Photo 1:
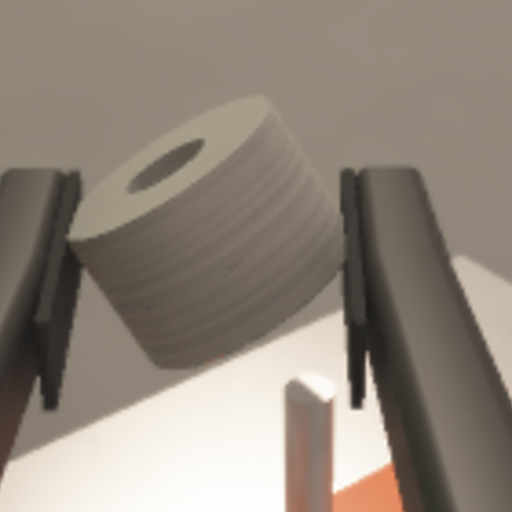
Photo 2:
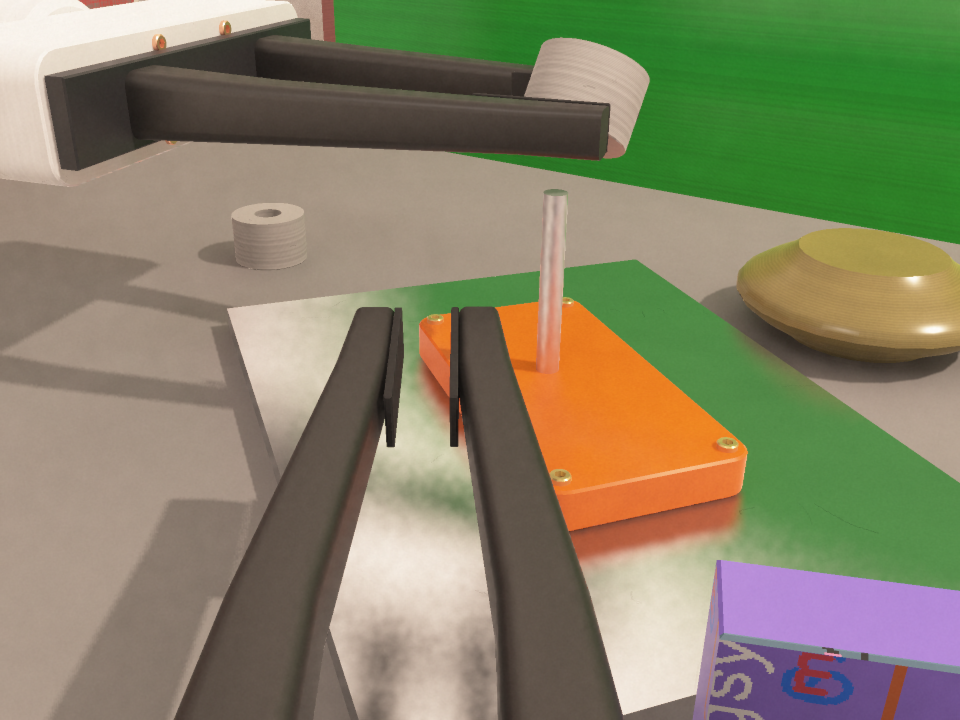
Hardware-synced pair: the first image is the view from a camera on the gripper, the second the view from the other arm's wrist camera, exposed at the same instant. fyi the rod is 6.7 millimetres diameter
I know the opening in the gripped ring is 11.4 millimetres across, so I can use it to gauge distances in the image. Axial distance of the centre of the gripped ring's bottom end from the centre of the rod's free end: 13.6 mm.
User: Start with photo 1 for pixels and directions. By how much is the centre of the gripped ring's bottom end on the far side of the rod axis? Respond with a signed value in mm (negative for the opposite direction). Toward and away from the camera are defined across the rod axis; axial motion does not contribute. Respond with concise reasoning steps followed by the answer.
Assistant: Photo 1: bottom at (251, 295), rod at (309, 389)
Photo 2: bottom at (570, 136), rod at (555, 192)
Let g be the gap along the axis, d the offset away from photo 1's camera, and s the offset to the right in photo 1
s ≈ -7.3 mm
In photo 1 it looks 11.7 mm out along the axis: 0.81 g + 0.59 d + 0.01 s = 11.7
In photo 2 it looks 3.2 mm across the axis (right is positive): 0.97 d - 0.24 s = 3.2
Solving: g = 13.4 mm, d = 1.5 mm
Final answer: +1.5
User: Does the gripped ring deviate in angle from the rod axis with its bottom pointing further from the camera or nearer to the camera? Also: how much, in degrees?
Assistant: Nearer, 11°
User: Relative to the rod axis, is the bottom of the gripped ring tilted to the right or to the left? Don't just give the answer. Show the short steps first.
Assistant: Bottom at (251, 295)
20 mm back along its center line: (165, 166)
If it were straight, that would be at (249, 155)
The difference has a component of 85.4 px to the left
At about 8.26 px/mm, that's 85.4 / 8.26 = 10.3 mm
Its upper end leans asin(10.3 / 20) = 31° that way, so its bottom points to the right
Final answer: Right
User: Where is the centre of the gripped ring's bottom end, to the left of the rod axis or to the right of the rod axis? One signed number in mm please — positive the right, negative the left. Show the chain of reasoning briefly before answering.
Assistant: Bottom at (251, 295), rod at (309, 389)
Gap along the axis ≈ 13.6 mm
Pushed straight on, it lands at (253, 383)
Its miss has a component of 56.2 px to the left
Scale that way ≈ 7.69 px/mm
Offset = 56.2 / 7.69 = 7.3 mm
Final answer: -7.3
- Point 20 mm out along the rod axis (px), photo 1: (310, 258)
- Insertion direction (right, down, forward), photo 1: [0.00, 0.85, 0.53]
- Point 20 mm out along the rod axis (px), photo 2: (559, 116)
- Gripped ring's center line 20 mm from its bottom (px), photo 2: (594, 65)
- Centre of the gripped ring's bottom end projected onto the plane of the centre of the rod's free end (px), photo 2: (567, 186)
